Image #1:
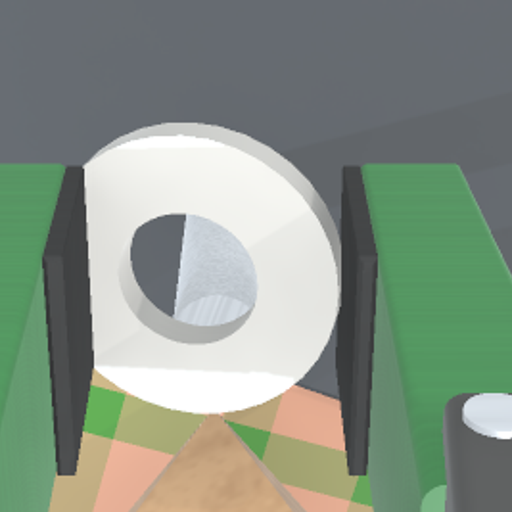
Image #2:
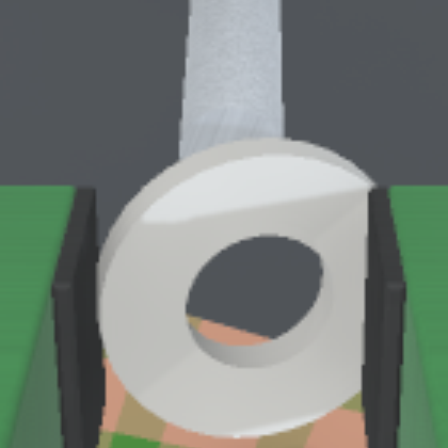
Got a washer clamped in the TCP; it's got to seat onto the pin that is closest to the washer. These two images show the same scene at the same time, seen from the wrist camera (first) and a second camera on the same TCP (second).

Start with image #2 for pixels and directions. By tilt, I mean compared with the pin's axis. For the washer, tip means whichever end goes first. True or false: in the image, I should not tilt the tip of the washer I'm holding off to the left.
True
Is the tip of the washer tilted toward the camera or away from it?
away
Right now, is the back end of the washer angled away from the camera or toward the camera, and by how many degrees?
Toward the camera, 9 degrees
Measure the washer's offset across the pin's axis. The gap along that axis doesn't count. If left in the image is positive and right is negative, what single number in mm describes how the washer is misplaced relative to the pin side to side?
-2 mm
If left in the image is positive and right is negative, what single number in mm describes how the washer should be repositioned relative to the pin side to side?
+2 mm
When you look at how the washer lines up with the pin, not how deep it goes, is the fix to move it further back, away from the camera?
No
